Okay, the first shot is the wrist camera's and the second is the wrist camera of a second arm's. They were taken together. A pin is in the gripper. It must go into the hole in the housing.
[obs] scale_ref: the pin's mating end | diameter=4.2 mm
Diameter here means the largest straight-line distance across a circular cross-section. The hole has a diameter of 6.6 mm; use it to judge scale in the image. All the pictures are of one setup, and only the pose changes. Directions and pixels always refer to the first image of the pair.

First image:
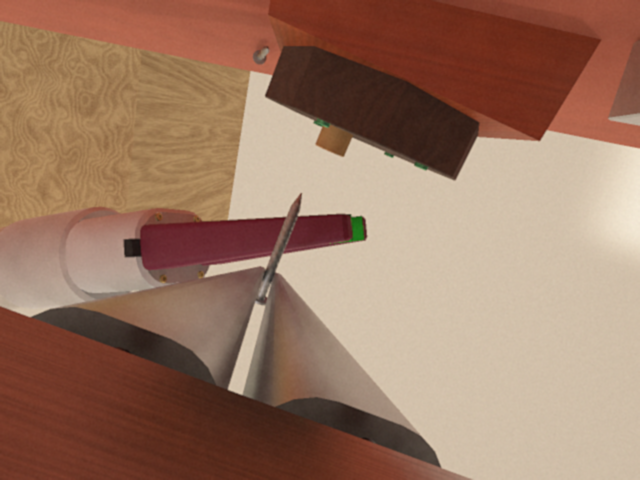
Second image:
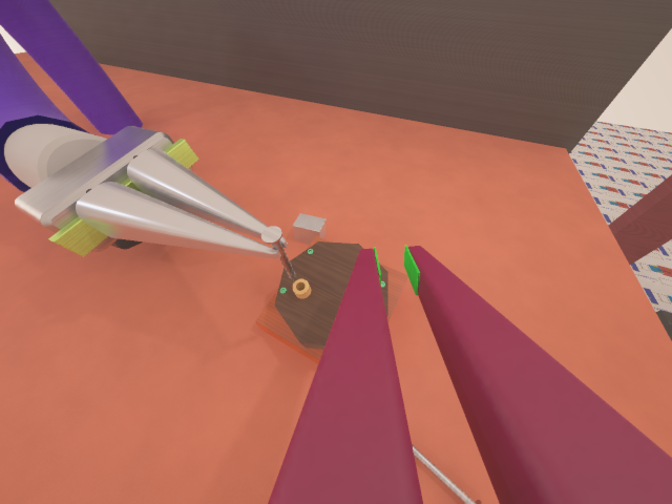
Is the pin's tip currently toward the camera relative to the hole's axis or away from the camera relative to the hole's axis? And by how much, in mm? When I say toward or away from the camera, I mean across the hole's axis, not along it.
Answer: away, 2.8 mm

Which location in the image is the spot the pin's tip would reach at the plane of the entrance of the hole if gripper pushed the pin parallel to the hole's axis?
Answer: (320, 147)

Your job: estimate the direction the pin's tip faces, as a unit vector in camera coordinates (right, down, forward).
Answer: [0.38, -0.90, -0.22]

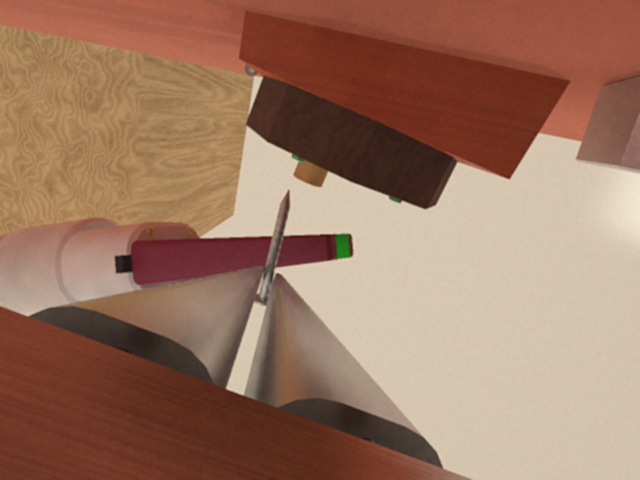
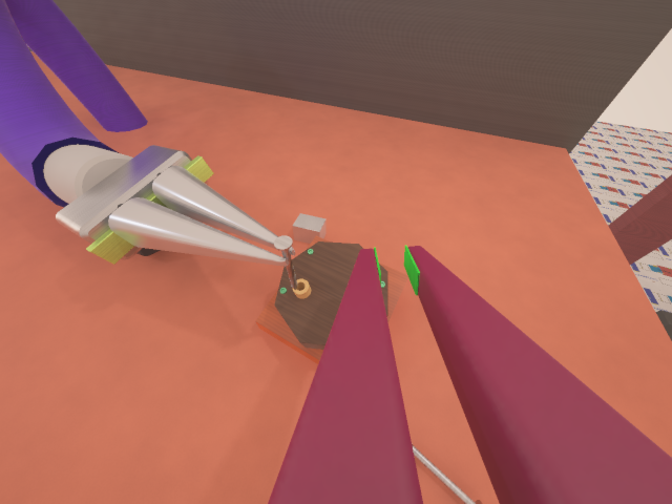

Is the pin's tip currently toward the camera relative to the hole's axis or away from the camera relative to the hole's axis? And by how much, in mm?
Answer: away, 1.0 mm

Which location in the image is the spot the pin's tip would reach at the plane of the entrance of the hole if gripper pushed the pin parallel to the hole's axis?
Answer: (294, 175)

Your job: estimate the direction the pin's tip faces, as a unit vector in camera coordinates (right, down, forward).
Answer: [0.25, -0.93, -0.27]

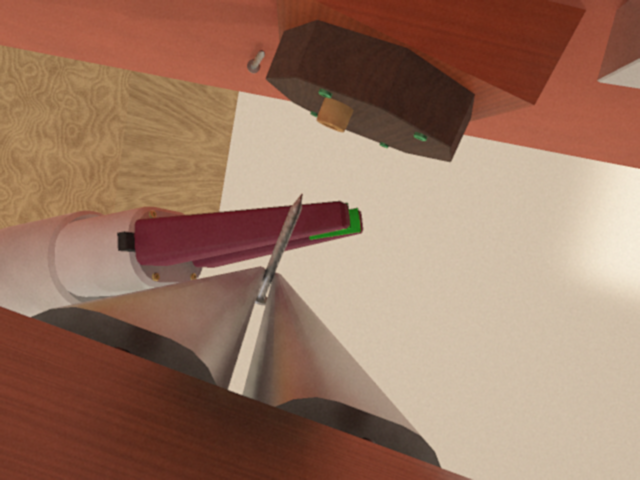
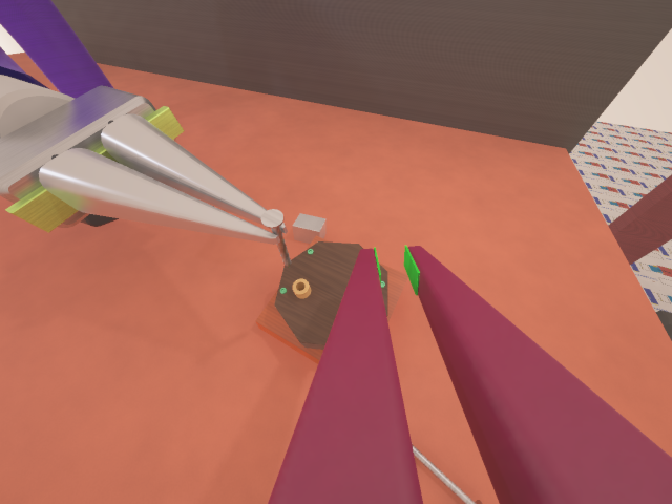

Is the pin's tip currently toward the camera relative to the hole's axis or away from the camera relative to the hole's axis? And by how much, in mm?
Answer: toward, 1.4 mm

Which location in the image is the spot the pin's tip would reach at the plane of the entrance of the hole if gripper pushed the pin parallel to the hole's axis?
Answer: (330, 126)

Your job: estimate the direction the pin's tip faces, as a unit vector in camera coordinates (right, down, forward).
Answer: [0.38, -0.89, -0.24]
